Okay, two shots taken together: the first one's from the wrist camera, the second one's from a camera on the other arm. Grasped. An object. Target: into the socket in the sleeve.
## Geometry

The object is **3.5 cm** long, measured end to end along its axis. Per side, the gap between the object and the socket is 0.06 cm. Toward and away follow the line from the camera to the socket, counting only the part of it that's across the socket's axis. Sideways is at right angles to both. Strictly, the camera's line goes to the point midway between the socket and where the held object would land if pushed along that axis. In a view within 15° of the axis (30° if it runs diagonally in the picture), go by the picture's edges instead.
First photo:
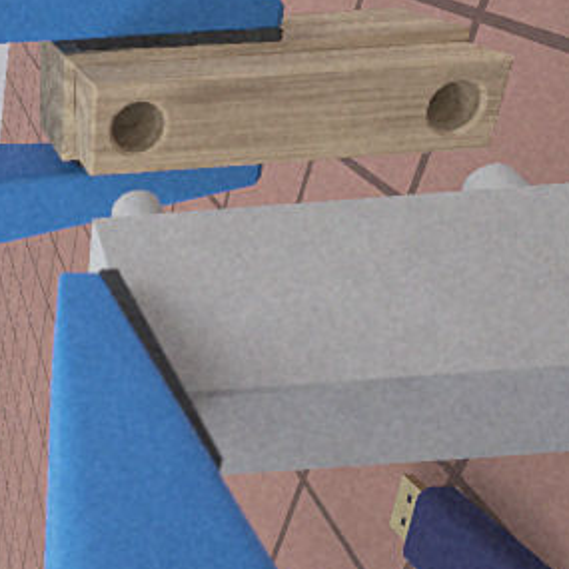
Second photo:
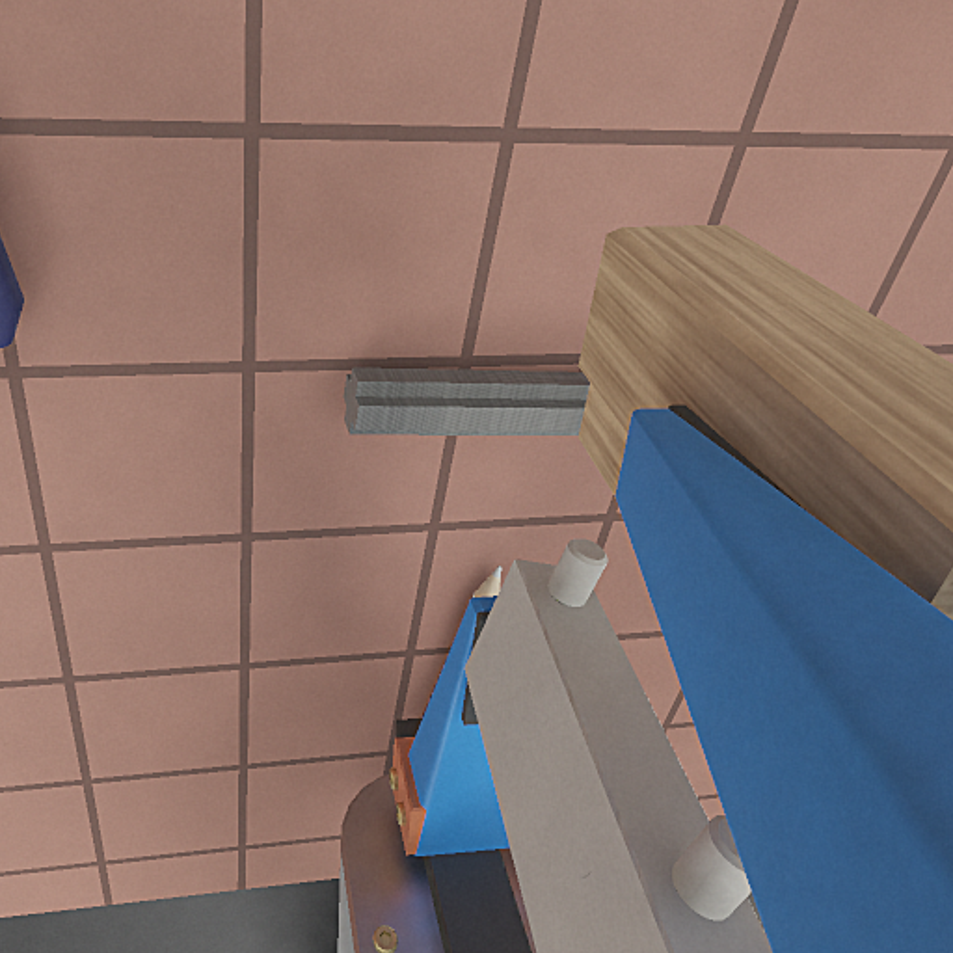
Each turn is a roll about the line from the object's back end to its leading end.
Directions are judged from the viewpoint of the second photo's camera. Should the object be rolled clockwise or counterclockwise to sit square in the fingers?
counterclockwise

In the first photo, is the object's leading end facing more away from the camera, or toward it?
away
